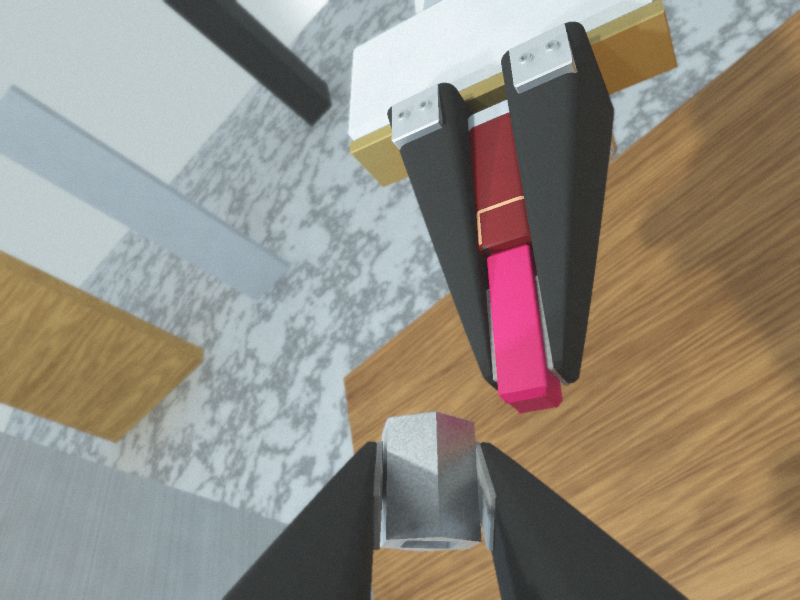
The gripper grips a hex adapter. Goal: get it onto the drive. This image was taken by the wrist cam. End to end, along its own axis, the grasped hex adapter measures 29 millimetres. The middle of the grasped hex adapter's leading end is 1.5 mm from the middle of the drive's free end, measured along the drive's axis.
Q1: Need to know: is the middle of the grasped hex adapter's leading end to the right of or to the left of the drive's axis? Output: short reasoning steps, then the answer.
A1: Leading end at [426, 426], drive at [531, 405]
Gap along the axis ≈ 1.5 mm
Pushed straight on, it lands at [426, 421]
Its miss has a component of 105.8 px left
Scale that way ≈ 3.9 px/mm
Offset = 105.8 / 3.9 = 27.1 mm
=> left
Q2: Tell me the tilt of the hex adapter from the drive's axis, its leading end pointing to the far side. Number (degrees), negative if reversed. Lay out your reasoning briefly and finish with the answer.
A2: If it were straight, the hex adapter would be seen about 72° from end-on
It's seen about 72° from end-on
Its tail end leans 72 - 72 = 0°
=> 0
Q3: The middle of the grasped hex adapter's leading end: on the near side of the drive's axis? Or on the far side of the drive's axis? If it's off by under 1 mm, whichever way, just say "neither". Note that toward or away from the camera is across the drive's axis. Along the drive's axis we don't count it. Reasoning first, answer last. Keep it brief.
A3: Leading end at [426, 426], drive at [531, 405]
Gap along the axis ≈ 1.5 mm
Pushed straight on, it lands at [426, 421]
Its miss has a component of 11.9 px to the far side
Scale that way ≈ 1.27 px/mm
Offset = 11.9 / 1.27 = 9.4 mm
=> far side
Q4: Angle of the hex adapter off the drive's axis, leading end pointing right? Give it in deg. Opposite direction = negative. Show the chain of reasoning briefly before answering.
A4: Leading end at [426, 426]
20 mm back along its center line: [428, 504]
If it were straight, that would be at [428, 504]
The difference has a component of 0.0 px left
At about 3.99 px/mm, that's 0.0 / 3.99 = 0.0 mm
Its tail end leans asin(0.0 / 20) = 0° that way
=> 0
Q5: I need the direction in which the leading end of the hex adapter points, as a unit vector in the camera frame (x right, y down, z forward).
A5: [0.00, -0.87, 0.50]
